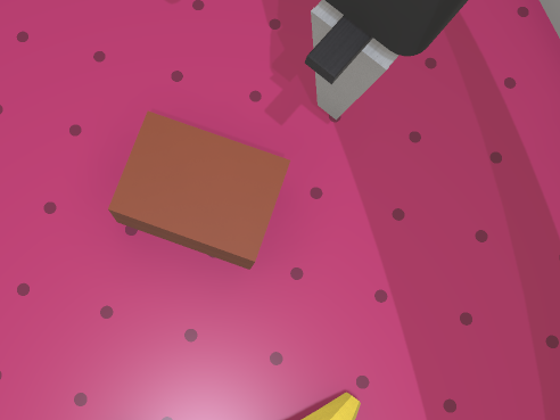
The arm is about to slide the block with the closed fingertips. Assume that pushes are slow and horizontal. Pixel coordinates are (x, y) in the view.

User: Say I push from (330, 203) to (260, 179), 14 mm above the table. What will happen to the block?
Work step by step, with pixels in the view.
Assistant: In the view, it goes mostly left.
The center of mass is at (200, 192).
The push's line passes above the center of mass.
Pushing left, above the center of mass, turns it counterclockwise.
Answer: It slides, and turns counterclockwise by about 10° (seen from above).
